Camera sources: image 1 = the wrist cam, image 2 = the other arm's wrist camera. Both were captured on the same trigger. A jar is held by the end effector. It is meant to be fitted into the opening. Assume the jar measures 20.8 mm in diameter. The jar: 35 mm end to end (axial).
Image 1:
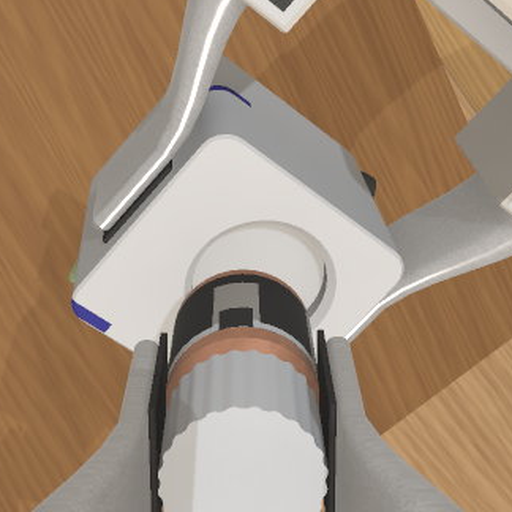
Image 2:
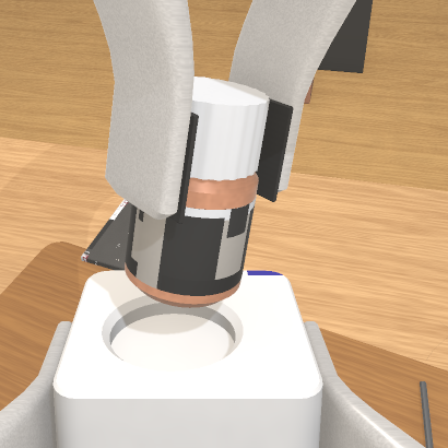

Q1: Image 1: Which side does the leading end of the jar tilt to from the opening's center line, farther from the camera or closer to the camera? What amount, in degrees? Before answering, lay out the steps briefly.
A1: Leading end at (242, 325)
30 mm back along its center line: (243, 451)
If it were straight, that would be at (263, 473)
The difference has a component of 23.3 px closer to the camera
At about 6.46 px/mm, that's 23.3 / 6.46 = 3.6 mm
Its back end leans asin(3.6 / 30) = 7° that way, so its leading end points farther from the camera
=> 7 deg farther

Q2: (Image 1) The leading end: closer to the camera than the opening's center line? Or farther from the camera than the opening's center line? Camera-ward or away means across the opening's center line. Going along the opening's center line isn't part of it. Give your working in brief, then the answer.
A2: Image 1: leading end at (242, 325), opening at (261, 288)
Image 2: leading end at (181, 281), opening at (172, 327)
Let g be the gap along the axis, d the offset away from image 1's camera, and s the offset to the right in image 1
s ≈ -3.8 mm
In image 1 it looks 5.0 mm out along the axis: 0.56 g + 0.83 d + 0.02 s = 5.0
In image 2 it looks 7.8 mm out along the axis: 0.85 g + 0.36 d - 0.38 s = 7.8
Solving: g = 6.8 mm, d = 1.5 mm
=> Farther

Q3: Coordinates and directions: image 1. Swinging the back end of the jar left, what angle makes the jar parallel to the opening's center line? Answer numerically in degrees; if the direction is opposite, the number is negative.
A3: -4

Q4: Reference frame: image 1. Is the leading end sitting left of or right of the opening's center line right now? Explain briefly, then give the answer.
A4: Leading end at (242, 325), opening at (261, 288)
Gap along the axis ≈ 6.9 mm
Pushed straight in, it lands at (238, 299)
Its miss has a component of 23.8 px left
Scale that way ≈ 6.2 px/mm
Offset = 23.8 / 6.2 = 3.8 mm
=> Left

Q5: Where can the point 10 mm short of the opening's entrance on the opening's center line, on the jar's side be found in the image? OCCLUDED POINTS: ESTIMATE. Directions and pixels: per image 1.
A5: (267, 325)

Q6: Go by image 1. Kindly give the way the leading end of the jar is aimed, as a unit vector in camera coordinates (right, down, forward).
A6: [-0.04, -0.22, 0.98]

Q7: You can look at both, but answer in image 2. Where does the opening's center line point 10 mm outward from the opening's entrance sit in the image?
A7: (172, 275)

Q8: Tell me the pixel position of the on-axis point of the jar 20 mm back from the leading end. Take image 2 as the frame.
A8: (196, 177)

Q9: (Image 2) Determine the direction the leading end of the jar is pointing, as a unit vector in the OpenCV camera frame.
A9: [-0.13, 0.95, 0.28]

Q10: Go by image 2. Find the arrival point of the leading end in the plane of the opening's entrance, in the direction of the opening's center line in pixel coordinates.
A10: (181, 315)

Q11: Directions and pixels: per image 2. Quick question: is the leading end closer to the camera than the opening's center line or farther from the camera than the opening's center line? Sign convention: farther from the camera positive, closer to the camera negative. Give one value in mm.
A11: 3.8

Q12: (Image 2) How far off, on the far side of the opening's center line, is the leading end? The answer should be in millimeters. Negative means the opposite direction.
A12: 3.8
